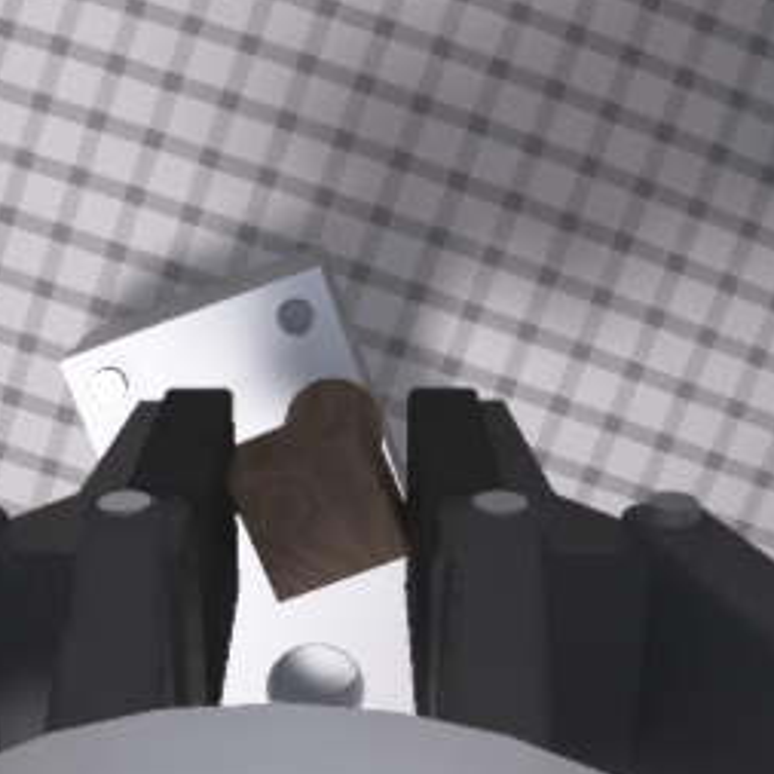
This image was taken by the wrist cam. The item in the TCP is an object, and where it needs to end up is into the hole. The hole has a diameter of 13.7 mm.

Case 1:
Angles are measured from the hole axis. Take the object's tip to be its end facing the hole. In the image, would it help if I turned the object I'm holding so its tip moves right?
No
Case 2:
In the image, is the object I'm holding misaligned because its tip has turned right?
Yes
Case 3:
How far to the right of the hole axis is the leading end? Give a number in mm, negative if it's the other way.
1.2
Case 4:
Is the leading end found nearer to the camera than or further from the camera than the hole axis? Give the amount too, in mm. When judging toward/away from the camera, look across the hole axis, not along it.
43.0 mm nearer
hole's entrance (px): (315,689)
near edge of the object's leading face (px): (335,386)
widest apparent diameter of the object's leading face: 75 px
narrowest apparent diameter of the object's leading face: 73 px
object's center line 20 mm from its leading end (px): (326,461)
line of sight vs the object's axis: 14°
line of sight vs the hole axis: 25°
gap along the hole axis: 8.5 mm
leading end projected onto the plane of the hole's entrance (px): (334,408)
